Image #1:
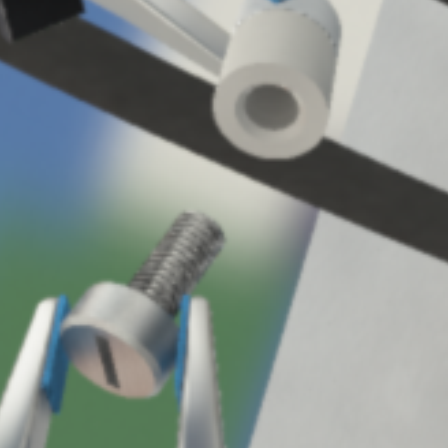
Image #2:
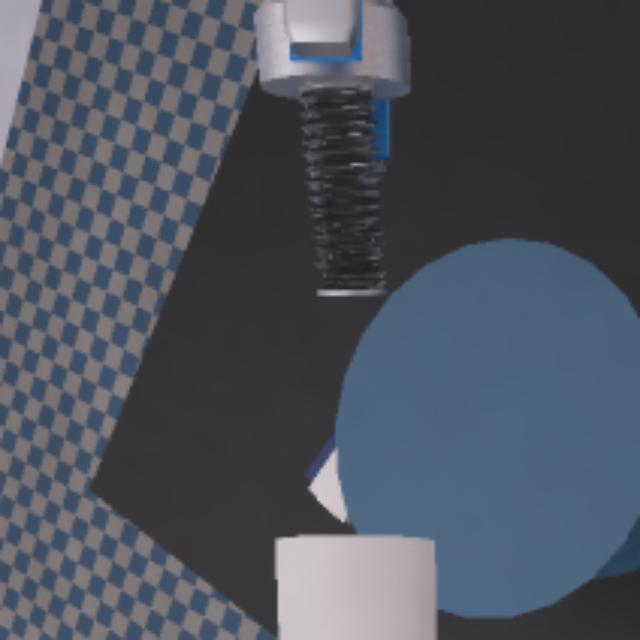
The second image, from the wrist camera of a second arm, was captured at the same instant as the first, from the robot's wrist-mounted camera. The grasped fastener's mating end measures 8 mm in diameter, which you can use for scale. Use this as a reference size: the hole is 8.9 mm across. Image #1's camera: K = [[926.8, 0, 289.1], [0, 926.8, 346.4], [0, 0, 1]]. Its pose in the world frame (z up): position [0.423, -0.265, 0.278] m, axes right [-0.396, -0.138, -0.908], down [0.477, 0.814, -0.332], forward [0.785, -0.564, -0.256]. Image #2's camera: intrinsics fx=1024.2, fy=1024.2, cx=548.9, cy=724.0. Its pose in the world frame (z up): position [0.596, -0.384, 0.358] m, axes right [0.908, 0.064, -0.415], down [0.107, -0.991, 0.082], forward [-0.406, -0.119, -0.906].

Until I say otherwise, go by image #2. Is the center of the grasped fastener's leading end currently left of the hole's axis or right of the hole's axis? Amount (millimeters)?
right, 0.4 mm
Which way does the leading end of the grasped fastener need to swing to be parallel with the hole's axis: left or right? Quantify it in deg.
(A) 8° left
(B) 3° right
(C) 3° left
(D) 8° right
C
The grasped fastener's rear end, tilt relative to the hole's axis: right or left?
left
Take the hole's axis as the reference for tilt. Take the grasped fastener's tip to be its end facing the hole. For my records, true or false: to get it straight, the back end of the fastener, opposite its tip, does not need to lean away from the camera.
False
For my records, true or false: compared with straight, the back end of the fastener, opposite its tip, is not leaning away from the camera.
True
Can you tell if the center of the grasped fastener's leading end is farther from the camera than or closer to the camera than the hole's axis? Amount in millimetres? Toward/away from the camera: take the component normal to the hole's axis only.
closer, 6.7 mm
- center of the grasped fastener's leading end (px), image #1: (201, 230)
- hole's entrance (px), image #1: (270, 113)
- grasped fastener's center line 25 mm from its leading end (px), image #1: (113, 354)
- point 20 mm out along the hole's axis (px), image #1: (252, 196)
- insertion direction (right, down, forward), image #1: [0.12, -0.77, 0.62]
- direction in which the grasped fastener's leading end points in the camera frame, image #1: [0.40, -0.71, 0.58]
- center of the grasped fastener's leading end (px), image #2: (353, 295)
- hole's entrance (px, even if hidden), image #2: (356, 541)
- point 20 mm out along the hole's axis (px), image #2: (351, 368)
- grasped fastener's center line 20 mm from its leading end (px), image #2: (336, 84)
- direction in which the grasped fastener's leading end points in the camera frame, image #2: [0.01, 0.92, 0.38]
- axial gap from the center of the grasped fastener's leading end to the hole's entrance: 26.2 mm
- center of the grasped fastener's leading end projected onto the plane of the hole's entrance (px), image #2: (359, 537)
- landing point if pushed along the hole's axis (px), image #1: (231, 118)
